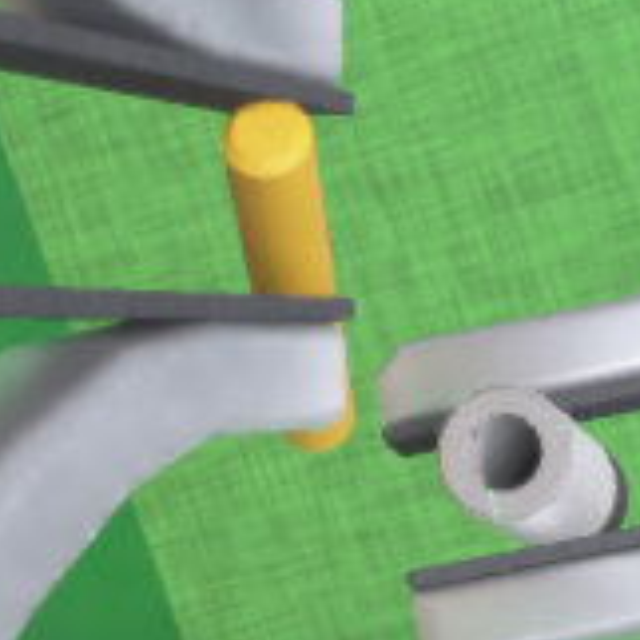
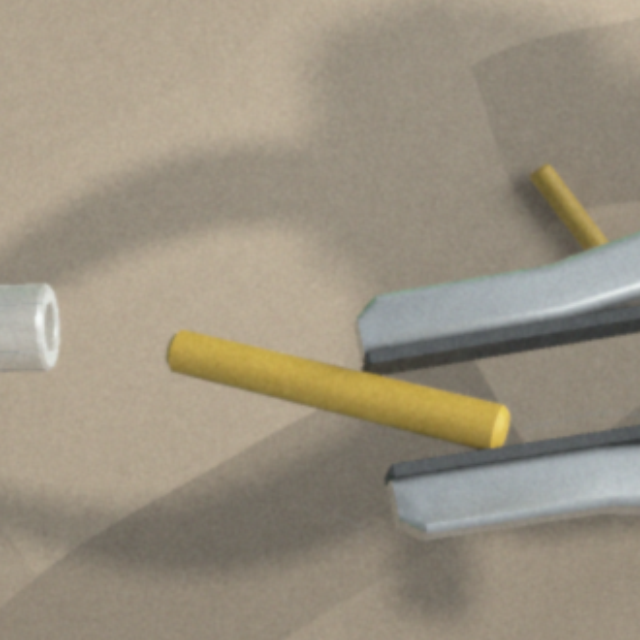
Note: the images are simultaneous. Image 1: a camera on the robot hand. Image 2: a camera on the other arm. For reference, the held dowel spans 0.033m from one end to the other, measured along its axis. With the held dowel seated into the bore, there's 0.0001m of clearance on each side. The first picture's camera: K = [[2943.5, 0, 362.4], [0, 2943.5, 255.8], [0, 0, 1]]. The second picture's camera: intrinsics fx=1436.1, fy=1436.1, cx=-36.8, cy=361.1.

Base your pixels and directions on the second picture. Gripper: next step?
Swing the held dowel's rear end 14 degrees up in the image and 13 degrees farther from the camera, pivoting on its tip. Move the held dowel 2 mm up in the image and 9 mm closer to the camera. Then guide it straight in.
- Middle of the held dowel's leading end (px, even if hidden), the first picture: [316, 421]
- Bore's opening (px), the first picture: [502, 452]
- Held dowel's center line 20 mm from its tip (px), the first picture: [287, 256]
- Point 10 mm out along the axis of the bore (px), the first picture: [469, 427]
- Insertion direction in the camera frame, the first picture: [0.24, 0.21, 0.95]
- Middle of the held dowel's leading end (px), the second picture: [172, 349]
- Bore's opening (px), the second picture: [50, 327]
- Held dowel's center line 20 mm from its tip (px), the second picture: [366, 396]
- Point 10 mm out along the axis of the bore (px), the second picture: [152, 324]
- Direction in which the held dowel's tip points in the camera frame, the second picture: [-0.85, -0.23, 0.48]
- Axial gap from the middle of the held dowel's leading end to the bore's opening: 11 mm
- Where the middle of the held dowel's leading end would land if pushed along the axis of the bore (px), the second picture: [69, 351]
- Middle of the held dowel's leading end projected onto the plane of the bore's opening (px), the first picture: [360, 447]

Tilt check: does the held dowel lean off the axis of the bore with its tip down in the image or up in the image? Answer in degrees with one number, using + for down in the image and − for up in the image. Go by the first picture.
17

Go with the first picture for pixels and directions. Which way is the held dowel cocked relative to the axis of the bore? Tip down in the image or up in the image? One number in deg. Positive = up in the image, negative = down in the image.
-17
